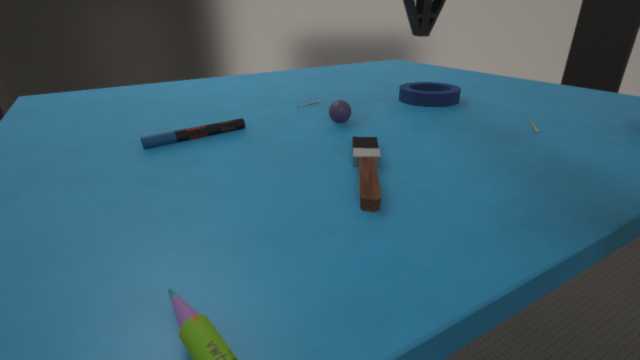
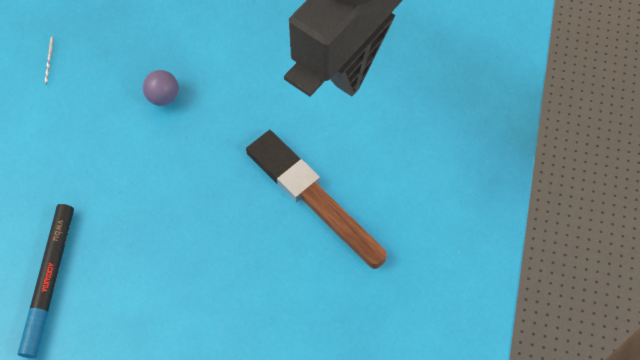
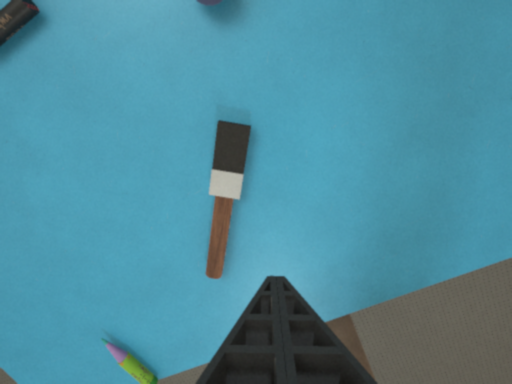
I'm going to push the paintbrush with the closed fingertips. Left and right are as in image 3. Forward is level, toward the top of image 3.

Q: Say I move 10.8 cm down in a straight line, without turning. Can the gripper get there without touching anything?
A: Yes.
